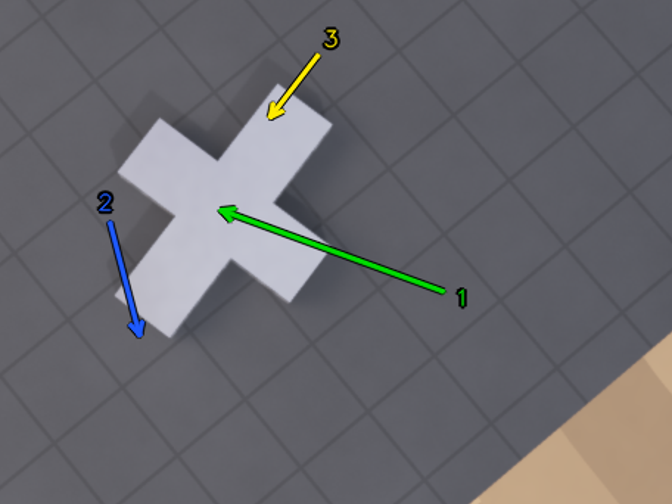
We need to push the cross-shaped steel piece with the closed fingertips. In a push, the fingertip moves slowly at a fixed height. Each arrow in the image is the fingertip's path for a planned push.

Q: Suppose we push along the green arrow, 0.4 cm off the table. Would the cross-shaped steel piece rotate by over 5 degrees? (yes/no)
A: no
